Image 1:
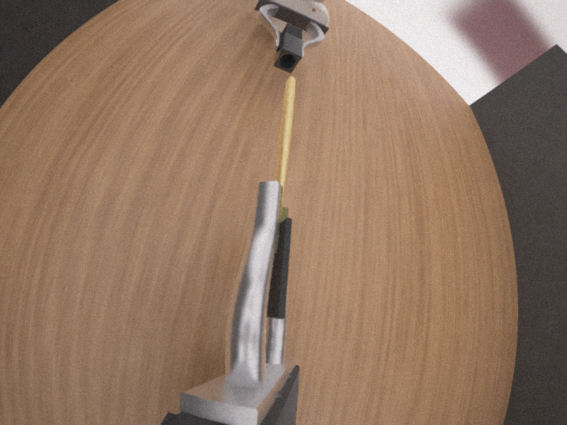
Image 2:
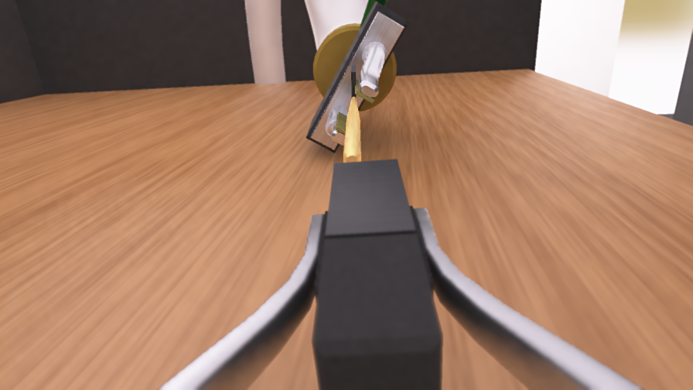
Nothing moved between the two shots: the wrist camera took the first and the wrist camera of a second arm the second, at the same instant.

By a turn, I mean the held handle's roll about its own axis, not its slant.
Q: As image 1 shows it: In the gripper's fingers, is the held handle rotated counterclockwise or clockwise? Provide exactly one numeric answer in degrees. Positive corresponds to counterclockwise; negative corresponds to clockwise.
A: -30
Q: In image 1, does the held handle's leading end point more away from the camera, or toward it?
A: Away
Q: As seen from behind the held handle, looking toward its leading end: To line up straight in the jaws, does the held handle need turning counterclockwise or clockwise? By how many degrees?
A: 30° counterclockwise
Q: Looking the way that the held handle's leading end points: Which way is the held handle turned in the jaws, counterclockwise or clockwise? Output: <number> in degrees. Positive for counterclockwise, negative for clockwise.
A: -30
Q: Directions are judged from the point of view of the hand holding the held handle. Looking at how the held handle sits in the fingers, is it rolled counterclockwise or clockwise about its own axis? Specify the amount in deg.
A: 30° clockwise
